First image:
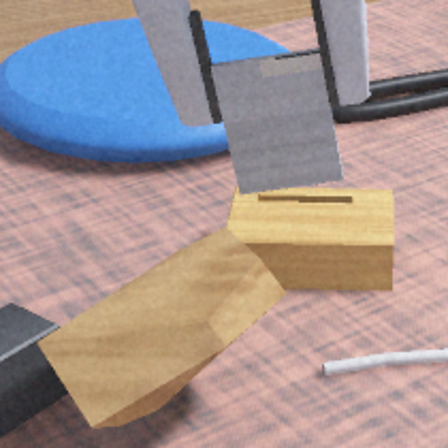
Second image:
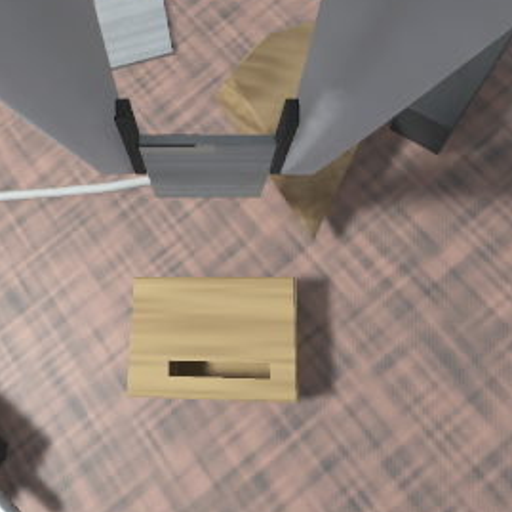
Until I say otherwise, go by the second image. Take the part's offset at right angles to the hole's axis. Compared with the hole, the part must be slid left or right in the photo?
Left
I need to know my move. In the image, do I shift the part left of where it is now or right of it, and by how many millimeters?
Left of it, 2 mm
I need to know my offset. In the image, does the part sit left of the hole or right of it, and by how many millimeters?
Right of it, 2 mm
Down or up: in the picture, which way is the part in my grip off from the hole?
up
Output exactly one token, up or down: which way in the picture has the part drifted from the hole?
up
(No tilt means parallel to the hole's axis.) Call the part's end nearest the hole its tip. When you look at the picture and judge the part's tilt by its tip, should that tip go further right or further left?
The tip should go further right.
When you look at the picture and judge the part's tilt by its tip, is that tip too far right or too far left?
The tip is too far left.
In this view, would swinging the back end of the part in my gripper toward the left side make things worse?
No
